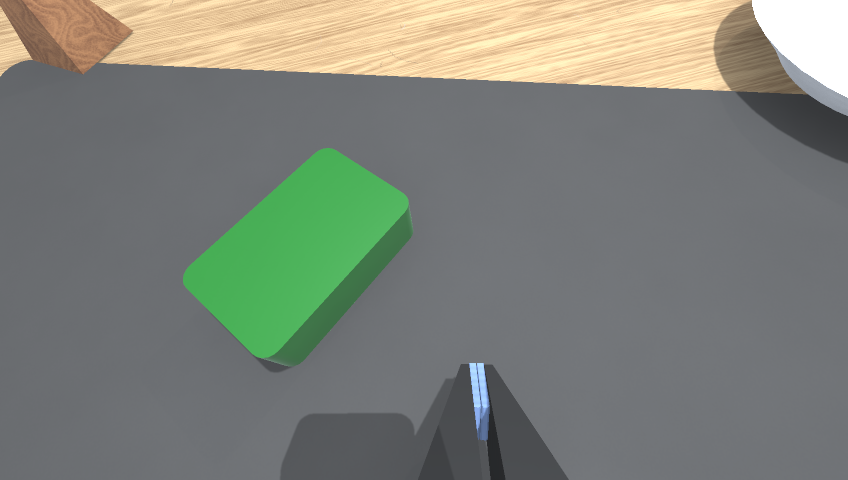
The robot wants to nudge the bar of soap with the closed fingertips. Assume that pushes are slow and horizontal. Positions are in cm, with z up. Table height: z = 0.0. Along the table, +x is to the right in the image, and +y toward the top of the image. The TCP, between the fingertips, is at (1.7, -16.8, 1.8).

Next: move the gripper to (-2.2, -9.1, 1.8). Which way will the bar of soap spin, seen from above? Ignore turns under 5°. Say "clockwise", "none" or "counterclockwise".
counterclockwise

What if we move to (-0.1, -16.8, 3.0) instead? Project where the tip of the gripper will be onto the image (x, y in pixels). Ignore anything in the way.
(419, 375)

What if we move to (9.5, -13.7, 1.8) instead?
(687, 285)

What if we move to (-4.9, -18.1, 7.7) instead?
(123, 428)

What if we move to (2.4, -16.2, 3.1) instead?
(499, 354)
